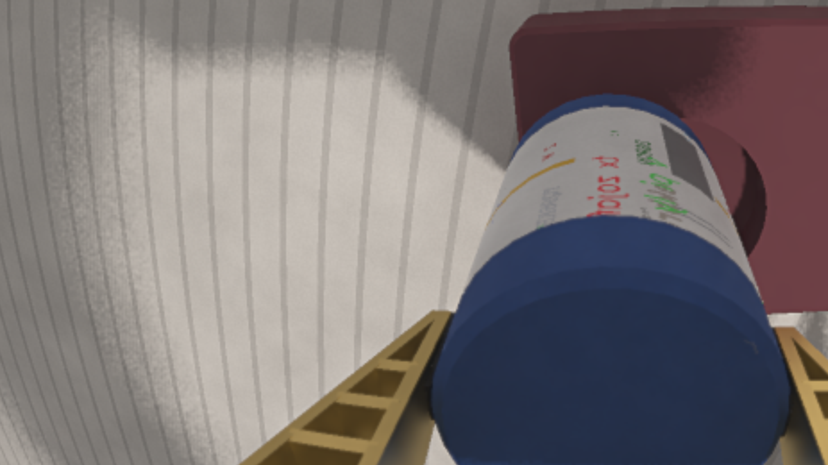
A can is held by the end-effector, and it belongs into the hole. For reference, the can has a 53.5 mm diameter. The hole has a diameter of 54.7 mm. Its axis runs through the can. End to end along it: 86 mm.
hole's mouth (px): (668, 212)
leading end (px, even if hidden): (610, 192)
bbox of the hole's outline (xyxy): [568, 118, 766, 295]
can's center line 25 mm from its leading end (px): (610, 237)
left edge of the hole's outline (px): (568, 214)
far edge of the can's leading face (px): (613, 275)
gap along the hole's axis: 8.5 mm
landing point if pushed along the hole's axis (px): (611, 179)
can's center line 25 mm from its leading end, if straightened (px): (606, 239)

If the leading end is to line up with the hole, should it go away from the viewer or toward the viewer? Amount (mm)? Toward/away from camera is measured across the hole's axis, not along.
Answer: 10.2 mm away

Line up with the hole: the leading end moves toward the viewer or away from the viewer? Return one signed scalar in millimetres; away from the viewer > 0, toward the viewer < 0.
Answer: 10.2

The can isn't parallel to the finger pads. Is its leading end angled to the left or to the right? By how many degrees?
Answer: 2 degrees left

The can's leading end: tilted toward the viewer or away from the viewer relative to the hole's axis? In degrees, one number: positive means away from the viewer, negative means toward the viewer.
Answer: 1

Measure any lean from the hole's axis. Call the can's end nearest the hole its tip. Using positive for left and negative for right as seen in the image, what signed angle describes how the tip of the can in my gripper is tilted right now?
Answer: 2°

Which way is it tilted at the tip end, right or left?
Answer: left
